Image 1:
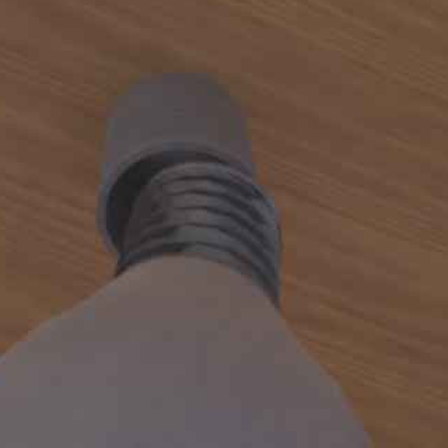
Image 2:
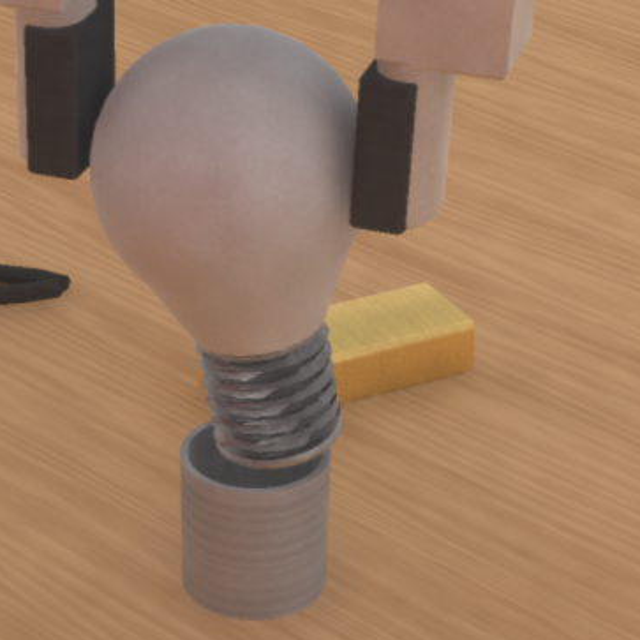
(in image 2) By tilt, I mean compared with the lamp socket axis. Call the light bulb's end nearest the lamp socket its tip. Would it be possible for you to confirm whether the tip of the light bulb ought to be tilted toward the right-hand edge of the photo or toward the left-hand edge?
It ought to be tilted toward the left-hand edge.

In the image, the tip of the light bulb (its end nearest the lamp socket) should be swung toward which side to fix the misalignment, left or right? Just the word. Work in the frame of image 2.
left

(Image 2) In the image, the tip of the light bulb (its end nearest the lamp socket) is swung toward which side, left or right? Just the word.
right

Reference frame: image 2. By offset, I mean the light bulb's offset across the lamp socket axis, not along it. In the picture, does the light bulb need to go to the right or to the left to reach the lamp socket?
It needs to go to the left.
